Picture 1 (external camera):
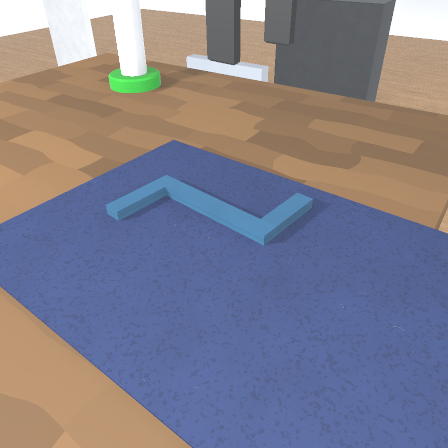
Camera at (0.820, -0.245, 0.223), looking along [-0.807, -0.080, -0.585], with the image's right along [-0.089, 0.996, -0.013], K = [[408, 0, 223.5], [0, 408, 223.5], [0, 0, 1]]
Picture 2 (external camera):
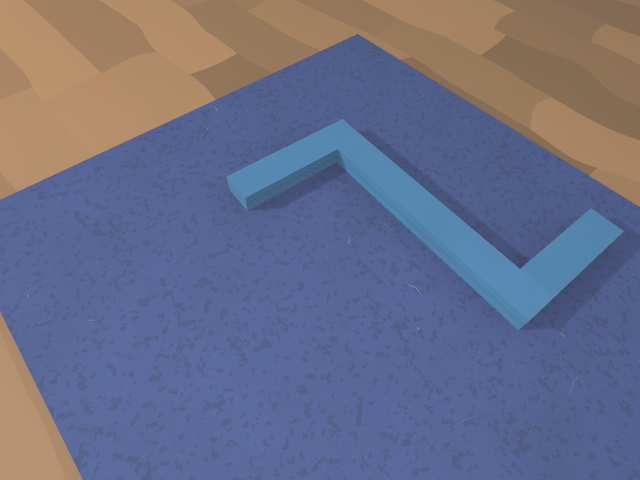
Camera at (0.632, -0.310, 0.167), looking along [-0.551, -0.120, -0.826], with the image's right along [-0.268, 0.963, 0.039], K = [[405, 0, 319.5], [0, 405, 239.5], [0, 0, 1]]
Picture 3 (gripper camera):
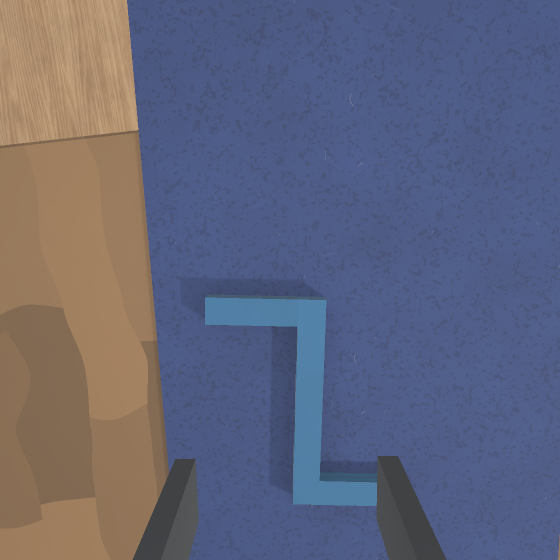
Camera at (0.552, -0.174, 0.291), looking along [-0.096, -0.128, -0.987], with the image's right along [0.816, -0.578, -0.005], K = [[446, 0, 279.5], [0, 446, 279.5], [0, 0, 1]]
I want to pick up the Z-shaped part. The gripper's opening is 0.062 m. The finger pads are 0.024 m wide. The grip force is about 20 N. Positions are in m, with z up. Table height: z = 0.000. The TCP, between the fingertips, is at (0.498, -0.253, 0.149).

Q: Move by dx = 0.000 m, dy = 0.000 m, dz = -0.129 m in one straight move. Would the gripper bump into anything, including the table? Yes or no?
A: No
